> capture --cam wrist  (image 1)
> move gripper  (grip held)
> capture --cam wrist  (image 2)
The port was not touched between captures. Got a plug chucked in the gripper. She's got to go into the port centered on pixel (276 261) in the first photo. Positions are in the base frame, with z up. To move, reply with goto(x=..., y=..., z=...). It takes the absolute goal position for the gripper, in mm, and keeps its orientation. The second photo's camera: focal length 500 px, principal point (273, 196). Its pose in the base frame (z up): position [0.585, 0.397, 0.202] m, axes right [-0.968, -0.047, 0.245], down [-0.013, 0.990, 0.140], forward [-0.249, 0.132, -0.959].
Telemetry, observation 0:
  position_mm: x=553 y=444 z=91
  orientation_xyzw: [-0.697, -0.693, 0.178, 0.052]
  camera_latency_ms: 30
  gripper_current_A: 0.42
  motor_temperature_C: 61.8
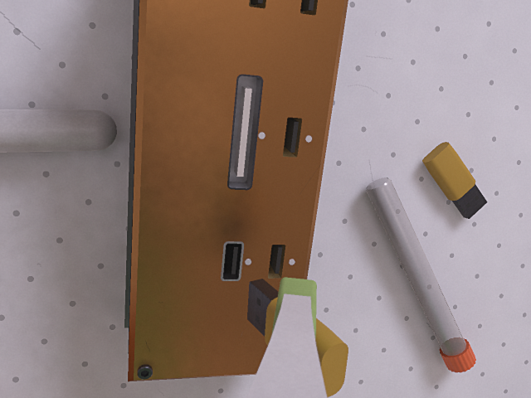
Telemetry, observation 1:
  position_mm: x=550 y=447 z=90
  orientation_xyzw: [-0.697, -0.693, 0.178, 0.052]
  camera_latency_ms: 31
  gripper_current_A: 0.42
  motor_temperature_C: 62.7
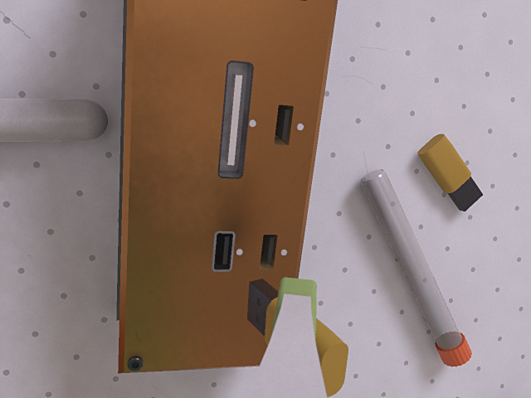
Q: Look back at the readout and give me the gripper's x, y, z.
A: x=550 y=447 z=90
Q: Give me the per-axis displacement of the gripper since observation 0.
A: x=-3 y=3 z=-1
